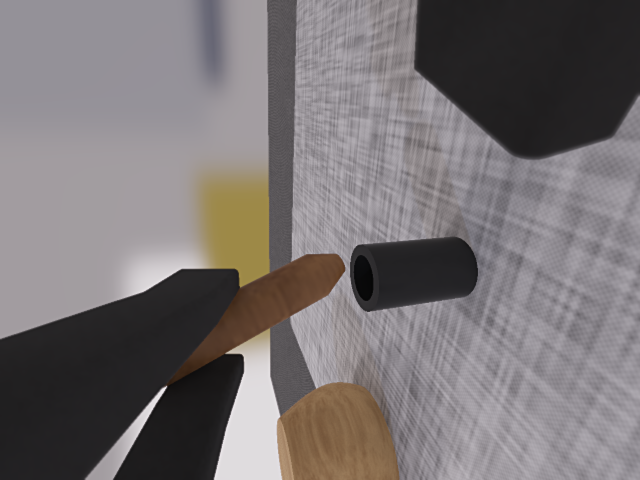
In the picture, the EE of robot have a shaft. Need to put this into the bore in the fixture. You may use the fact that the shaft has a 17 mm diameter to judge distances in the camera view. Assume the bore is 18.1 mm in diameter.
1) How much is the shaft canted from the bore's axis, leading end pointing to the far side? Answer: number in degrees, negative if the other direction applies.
1
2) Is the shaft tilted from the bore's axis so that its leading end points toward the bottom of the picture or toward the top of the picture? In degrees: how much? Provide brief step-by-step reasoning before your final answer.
Leading end at (339, 262)
30 mm back along its center line: (268, 300)
If it were straight, that would be at (259, 270)
The difference has a component of 30.7 px toward the bottom of the picture
At about 2.89 px/mm, that's 30.7 / 2.89 = 10.6 mm
Its rear end leans asin(10.6 / 30) = 21° that way, so its leading end points toward the top of the picture
Final answer: 21 degrees up
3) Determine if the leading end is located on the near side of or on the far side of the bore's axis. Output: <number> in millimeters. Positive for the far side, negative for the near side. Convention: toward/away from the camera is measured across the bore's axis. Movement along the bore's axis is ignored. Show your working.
Leading end at (339, 262), bore at (363, 277)
Gap along the axis ≈ 10.1 mm
Pushed straight in, it lands at (364, 260)
Its miss has a component of 3.1 px to the near side
Scale that way ≈ 1.07 px/mm
Offset = 3.1 / 1.07 = 2.9 mm
Final answer: -2.9
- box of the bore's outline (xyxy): [353, 255, 373, 301]
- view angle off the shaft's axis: 69 degrees
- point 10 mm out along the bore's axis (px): (339, 280)
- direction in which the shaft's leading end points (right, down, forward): [0.84, -0.42, 0.34]
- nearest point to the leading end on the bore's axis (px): (339, 280)
